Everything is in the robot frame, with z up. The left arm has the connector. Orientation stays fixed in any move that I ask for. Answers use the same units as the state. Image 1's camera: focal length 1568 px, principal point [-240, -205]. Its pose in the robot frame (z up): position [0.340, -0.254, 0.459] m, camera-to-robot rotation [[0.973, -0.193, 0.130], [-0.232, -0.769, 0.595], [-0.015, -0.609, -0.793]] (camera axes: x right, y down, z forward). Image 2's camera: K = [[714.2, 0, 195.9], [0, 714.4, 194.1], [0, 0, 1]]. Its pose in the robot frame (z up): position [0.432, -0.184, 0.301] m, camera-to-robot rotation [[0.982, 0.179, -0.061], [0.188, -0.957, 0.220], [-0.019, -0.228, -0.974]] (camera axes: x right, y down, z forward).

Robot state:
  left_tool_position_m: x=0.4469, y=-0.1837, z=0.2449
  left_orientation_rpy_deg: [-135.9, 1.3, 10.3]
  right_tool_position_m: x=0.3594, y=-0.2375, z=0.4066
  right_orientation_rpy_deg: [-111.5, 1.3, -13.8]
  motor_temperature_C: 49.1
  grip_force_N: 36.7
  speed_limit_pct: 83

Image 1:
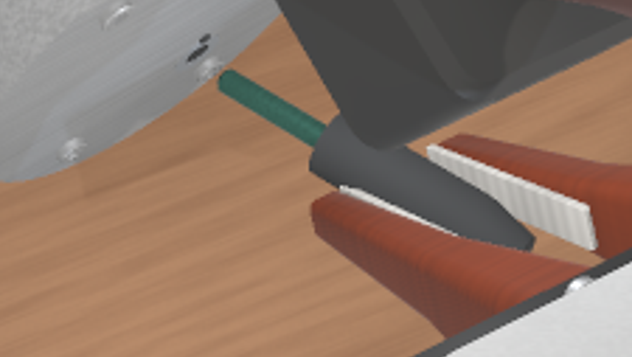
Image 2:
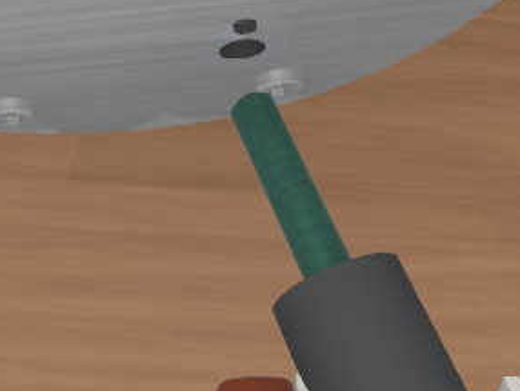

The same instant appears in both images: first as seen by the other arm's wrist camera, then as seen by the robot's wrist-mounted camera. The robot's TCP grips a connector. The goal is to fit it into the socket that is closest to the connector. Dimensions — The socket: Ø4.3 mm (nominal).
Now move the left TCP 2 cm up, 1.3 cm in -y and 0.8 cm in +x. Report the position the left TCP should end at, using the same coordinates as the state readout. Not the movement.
x=0.4549, y=-0.1967, z=0.2649

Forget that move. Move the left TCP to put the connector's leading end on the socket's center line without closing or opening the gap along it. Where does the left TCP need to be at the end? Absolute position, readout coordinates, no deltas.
x=0.4470, y=-0.1837, z=0.2437
